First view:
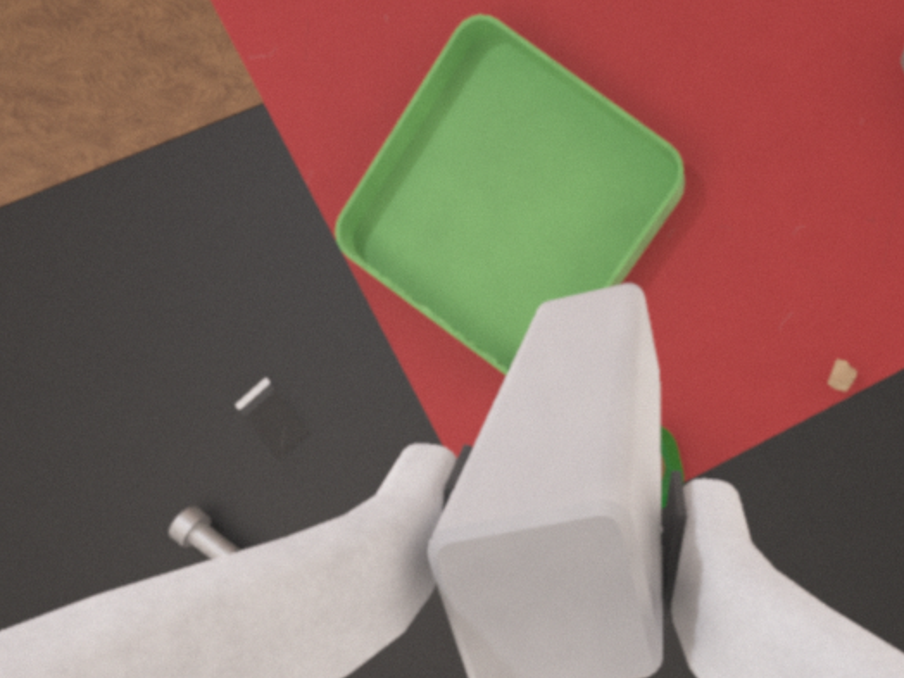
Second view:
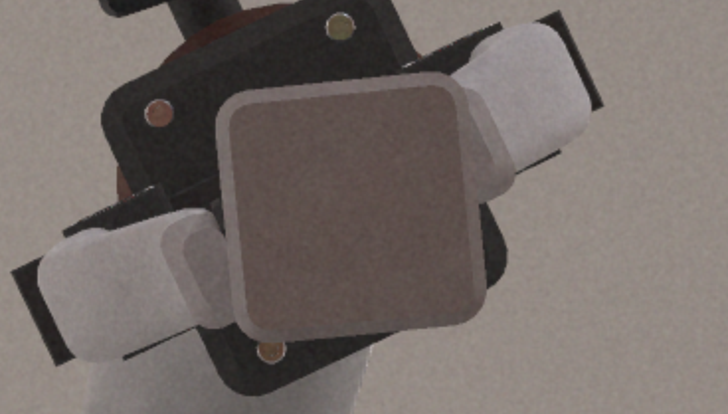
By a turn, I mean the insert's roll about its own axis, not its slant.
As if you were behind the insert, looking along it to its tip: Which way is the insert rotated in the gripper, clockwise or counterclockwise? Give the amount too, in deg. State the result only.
Counterclockwise, 19.8°

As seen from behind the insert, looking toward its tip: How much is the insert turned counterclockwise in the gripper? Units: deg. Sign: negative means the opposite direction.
19.8

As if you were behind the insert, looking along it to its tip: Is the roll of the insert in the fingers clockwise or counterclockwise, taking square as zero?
Counterclockwise

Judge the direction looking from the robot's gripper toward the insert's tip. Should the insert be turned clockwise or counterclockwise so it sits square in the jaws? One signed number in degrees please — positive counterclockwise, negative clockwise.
-19.8
